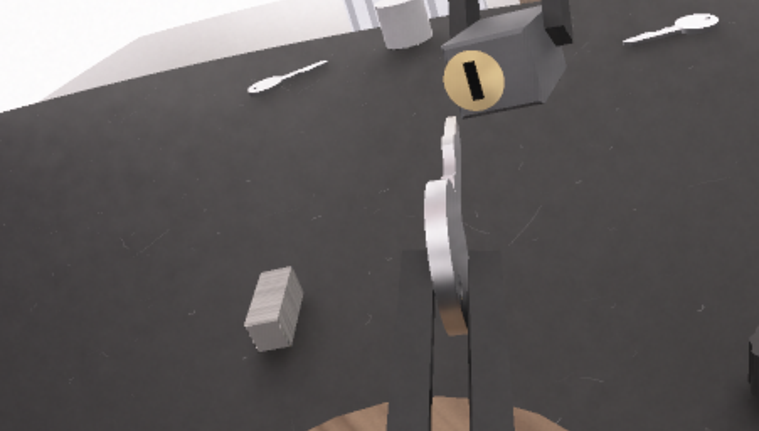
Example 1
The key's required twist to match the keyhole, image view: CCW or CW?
CCW
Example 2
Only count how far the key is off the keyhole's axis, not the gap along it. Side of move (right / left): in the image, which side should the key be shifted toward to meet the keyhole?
Right
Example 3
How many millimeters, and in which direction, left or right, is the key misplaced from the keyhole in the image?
1 mm, left
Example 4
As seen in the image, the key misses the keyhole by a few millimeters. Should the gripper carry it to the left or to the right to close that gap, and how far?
To the right, 1 mm
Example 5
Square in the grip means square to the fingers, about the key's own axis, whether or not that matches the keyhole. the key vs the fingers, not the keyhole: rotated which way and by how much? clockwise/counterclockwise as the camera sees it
counterclockwise, 11°
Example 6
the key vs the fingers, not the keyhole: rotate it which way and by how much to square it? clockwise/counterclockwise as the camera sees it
clockwise, 11°
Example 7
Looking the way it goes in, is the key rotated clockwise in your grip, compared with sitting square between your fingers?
No
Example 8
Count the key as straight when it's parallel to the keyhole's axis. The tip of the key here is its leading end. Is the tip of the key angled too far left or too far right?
Too far left
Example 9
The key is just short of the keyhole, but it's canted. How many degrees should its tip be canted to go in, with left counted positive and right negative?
-16°
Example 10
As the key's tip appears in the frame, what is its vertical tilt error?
Tip tilted up
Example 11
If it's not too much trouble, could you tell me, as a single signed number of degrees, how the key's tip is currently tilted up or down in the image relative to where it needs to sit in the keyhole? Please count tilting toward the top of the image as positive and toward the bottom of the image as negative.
+10°
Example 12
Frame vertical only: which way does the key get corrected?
Toward the top
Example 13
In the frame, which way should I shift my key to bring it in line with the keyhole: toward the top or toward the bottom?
top
